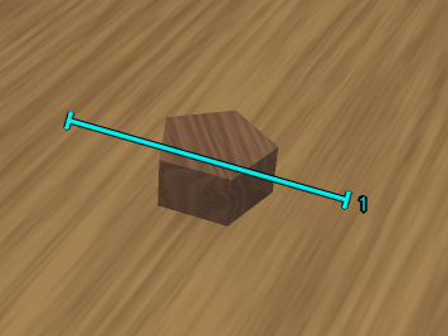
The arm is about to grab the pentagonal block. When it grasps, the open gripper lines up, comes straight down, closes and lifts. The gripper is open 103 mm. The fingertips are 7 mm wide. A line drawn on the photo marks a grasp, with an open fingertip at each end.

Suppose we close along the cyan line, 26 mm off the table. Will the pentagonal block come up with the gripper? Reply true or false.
false
